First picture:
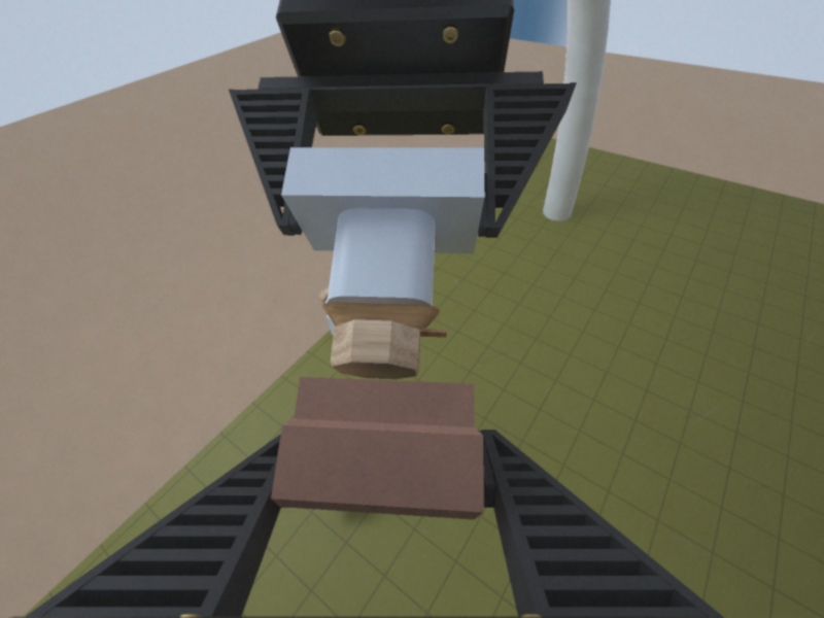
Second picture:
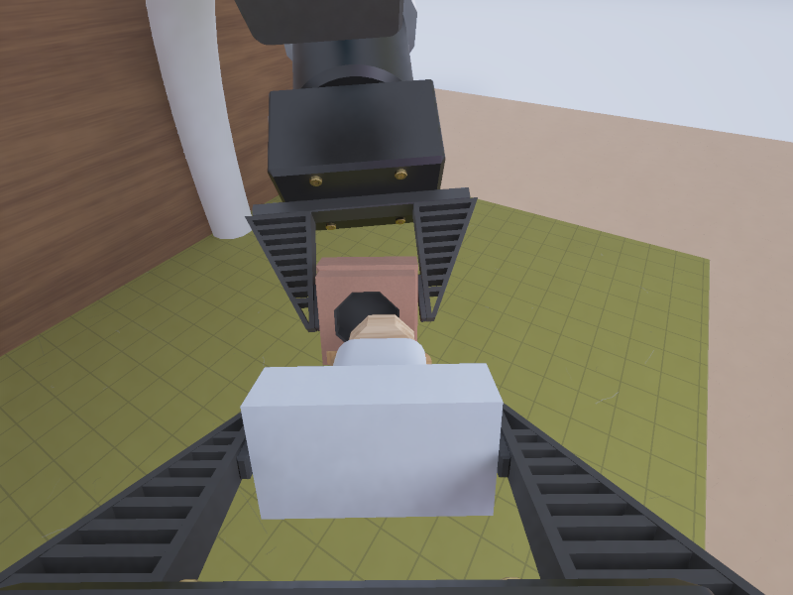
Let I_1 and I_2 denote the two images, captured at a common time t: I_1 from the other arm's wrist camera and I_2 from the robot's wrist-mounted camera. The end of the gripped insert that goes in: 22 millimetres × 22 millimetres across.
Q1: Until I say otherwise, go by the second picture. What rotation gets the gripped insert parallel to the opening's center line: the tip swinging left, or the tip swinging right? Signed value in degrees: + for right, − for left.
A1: 0
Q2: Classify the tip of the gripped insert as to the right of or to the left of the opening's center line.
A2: Right
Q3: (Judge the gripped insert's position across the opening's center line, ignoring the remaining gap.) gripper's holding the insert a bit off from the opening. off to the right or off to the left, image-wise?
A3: to the right
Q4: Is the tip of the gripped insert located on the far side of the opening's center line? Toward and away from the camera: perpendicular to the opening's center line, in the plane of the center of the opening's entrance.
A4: Yes
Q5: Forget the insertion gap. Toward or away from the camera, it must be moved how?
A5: Toward the camera
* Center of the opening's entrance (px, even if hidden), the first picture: (394, 393)
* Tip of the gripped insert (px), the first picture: (375, 371)
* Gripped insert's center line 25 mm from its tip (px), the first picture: (383, 283)
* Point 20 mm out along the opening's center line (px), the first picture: (399, 315)
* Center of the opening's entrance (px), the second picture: (367, 322)
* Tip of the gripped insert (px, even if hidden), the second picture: (382, 342)
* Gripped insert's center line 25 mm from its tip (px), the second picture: (380, 380)
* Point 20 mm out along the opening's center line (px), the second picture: (362, 347)
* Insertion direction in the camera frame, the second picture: [0.00, -0.34, 0.94]
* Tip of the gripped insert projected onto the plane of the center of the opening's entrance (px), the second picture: (383, 334)
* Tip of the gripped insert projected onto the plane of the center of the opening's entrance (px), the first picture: (373, 395)
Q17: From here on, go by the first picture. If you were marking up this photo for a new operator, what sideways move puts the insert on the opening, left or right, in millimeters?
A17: Right, 5.1 mm
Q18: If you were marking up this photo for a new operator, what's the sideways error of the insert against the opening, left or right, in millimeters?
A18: Left, 5.1 mm
